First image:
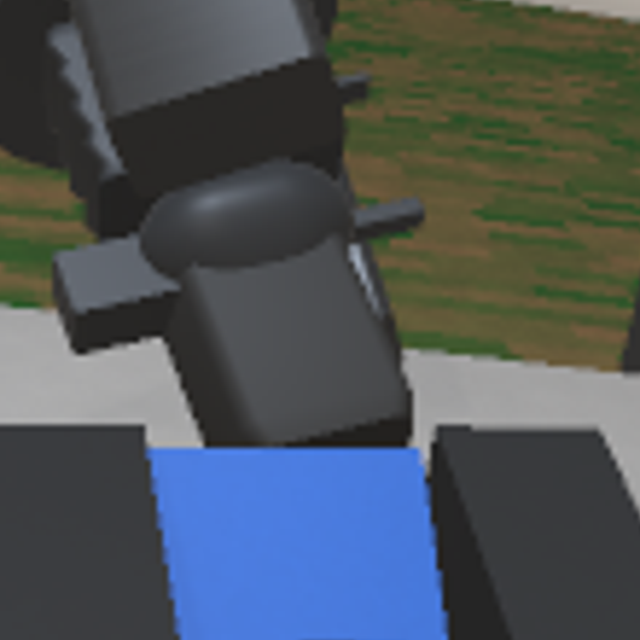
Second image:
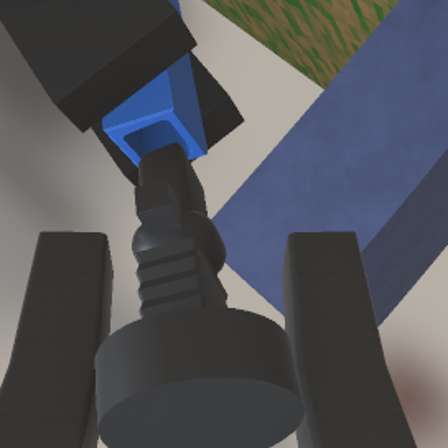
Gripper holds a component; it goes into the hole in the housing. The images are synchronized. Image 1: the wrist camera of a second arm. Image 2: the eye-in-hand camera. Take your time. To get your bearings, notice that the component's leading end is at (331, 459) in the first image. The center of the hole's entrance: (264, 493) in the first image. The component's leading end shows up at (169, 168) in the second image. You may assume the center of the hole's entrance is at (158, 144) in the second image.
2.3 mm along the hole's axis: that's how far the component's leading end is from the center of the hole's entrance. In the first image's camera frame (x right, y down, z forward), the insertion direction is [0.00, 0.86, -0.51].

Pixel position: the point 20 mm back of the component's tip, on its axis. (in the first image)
(224, 206)
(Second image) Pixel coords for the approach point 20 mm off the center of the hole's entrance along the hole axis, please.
(177, 262)
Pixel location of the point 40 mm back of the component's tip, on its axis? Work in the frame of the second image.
(198, 394)
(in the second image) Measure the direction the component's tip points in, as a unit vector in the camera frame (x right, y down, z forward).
[-0.11, -0.61, 0.79]
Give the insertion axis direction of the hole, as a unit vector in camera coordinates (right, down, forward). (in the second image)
[-0.16, -0.77, 0.62]
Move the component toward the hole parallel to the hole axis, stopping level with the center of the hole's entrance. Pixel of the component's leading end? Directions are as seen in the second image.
(167, 155)
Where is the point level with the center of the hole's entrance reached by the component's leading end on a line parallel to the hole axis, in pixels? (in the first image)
(335, 493)
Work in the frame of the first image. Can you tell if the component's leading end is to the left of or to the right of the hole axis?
Right
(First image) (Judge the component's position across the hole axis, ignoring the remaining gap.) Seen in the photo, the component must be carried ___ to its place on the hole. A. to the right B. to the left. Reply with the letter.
B
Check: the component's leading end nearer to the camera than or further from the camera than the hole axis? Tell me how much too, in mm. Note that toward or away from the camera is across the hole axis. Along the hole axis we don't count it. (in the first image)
Further, 1.0 mm
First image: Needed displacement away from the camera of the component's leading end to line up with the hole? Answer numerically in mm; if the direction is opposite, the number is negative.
-1.0
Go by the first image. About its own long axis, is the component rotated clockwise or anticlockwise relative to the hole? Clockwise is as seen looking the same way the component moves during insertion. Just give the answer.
Clockwise
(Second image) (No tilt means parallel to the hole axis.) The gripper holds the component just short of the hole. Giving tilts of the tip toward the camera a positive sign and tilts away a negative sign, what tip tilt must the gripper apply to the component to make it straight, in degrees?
+14°
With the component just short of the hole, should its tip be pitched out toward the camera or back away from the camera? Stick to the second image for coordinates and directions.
Out toward the camera
